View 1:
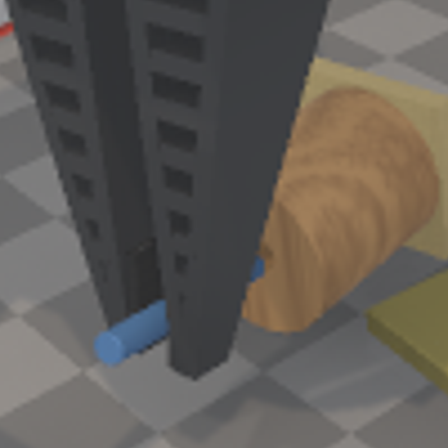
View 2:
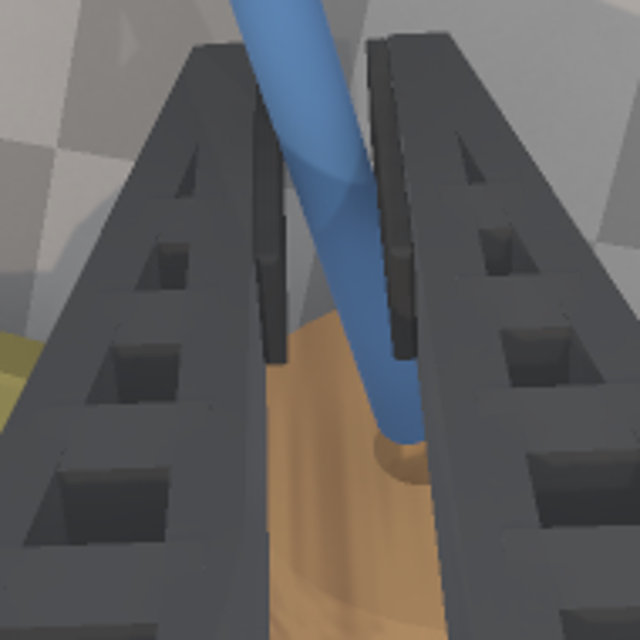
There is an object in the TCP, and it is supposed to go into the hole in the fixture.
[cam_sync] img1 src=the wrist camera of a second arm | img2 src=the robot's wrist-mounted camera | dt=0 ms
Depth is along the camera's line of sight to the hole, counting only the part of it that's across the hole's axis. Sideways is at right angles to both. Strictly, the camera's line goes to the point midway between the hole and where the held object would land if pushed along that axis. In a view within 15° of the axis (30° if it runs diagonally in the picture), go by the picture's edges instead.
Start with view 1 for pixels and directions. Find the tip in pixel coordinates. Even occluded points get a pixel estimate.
[252, 265]
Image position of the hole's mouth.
[259, 253]
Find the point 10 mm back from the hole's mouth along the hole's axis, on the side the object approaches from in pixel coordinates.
[223, 282]
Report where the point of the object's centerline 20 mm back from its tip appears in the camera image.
[195, 298]
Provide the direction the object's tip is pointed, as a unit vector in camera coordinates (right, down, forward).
[0.34, -0.18, 0.92]
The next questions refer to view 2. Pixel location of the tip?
[409, 411]
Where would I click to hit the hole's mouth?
[419, 448]
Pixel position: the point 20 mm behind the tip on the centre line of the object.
[354, 243]
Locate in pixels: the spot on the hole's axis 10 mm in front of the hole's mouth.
[416, 331]
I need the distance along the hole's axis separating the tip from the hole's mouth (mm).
2.8
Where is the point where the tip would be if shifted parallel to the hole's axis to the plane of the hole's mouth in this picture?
[410, 444]
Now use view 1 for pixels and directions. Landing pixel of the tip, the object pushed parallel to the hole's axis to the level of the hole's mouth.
[262, 257]
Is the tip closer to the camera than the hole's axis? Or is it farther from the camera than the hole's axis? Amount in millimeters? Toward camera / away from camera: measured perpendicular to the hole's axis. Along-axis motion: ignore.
0.1 mm closer
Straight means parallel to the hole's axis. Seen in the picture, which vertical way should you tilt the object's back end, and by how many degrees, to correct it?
Down, 4°
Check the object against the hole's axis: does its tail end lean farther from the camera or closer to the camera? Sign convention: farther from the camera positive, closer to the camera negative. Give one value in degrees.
-21
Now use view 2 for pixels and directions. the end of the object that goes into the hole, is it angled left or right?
right
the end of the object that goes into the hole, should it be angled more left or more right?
left
